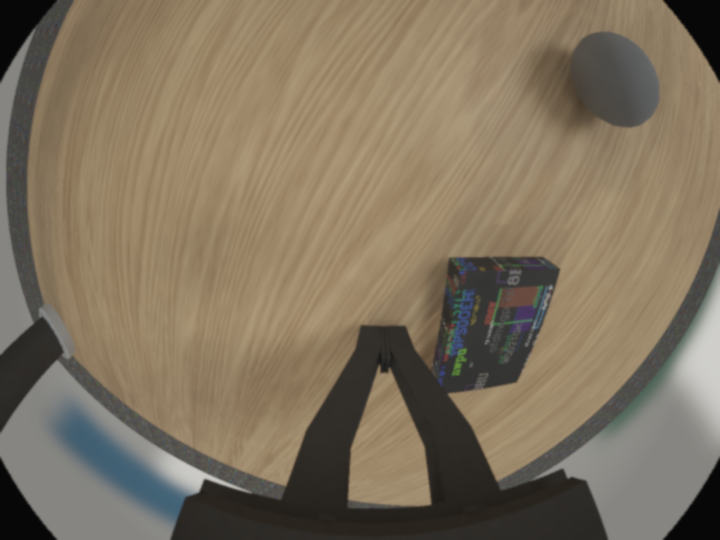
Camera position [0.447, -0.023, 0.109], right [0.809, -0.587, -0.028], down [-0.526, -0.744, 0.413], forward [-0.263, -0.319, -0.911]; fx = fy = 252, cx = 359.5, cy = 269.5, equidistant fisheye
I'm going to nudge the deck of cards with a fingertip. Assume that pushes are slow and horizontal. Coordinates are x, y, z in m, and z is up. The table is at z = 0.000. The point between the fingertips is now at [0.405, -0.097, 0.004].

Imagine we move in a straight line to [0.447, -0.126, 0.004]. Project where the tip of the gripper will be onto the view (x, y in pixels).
[473, 329]

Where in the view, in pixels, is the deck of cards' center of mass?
[491, 331]

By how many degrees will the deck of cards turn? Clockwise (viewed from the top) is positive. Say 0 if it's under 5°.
0

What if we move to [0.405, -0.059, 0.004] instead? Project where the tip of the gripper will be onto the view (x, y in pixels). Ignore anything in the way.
[338, 281]
